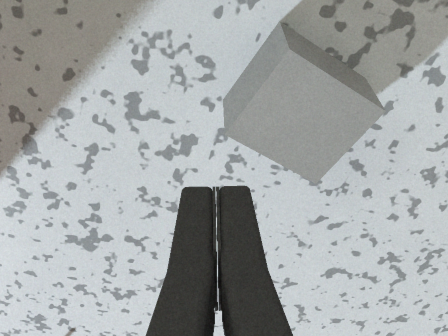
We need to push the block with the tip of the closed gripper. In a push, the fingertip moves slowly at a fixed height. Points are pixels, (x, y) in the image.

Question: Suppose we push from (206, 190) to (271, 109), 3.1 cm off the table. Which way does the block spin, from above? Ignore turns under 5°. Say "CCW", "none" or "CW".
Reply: CW
